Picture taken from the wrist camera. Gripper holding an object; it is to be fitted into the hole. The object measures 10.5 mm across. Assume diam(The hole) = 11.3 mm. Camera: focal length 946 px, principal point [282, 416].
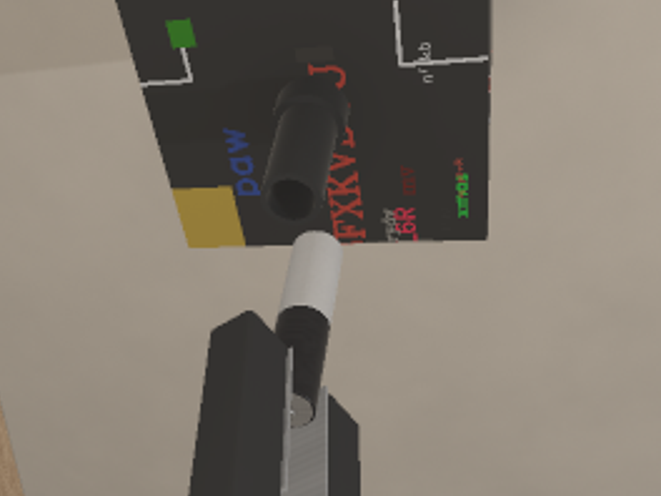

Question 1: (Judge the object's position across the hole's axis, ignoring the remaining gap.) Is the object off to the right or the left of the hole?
It's off to the right.
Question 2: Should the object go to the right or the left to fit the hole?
It should go to the left.
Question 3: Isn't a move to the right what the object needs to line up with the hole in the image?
No
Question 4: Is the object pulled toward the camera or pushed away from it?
pulled
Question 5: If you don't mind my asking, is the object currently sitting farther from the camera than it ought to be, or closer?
closer
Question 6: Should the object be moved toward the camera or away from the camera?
away from the camera
